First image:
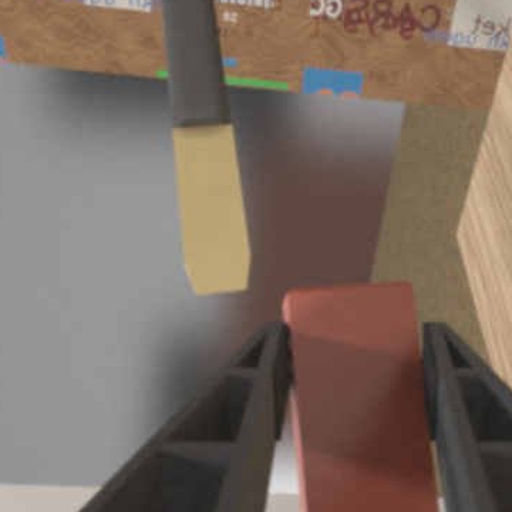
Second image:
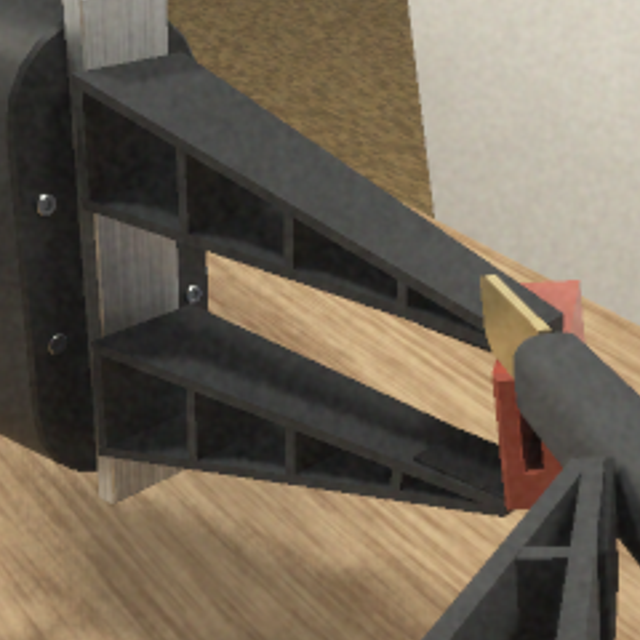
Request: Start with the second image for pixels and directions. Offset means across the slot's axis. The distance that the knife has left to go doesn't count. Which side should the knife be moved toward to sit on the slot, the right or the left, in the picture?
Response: right

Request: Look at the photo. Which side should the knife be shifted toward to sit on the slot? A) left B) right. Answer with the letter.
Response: B

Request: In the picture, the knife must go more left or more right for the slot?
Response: More right

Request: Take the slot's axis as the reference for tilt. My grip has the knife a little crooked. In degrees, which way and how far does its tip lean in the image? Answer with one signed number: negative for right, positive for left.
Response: 17°

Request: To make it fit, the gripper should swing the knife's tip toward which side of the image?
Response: Right

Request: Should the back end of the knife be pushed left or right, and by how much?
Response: Left, 17°

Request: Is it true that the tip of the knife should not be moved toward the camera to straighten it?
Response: No

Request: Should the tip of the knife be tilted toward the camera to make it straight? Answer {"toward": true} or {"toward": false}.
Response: {"toward": true}

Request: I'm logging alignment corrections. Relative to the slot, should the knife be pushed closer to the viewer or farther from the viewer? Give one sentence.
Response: It should be pushed farther from the viewer.

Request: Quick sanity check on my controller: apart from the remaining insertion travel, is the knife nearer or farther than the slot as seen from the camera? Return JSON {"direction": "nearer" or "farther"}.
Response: {"direction": "nearer"}

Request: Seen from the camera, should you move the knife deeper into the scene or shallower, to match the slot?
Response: Deeper
